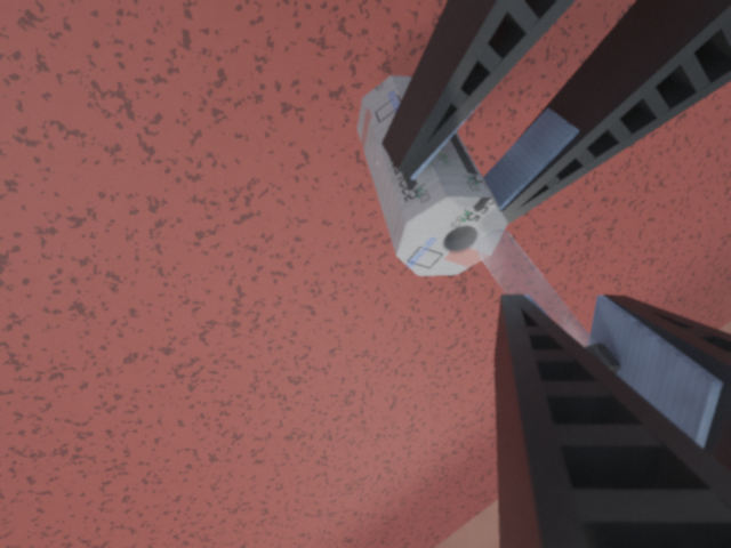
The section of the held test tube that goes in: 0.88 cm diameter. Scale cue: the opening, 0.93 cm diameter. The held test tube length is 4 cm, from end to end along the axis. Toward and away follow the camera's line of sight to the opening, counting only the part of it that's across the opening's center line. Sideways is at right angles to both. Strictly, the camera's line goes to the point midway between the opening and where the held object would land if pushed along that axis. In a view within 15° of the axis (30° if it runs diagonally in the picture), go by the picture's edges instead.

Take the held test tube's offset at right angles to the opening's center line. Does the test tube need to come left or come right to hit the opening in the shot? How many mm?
Left, 7 mm
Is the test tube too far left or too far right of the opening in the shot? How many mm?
Right, 7 mm
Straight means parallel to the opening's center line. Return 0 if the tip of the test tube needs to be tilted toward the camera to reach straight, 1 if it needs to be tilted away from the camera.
1
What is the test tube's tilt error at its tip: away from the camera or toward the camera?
The tip is off by 5° toward the camera.
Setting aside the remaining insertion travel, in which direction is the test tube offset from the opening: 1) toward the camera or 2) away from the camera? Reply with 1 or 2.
1
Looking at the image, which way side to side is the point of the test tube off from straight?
Left
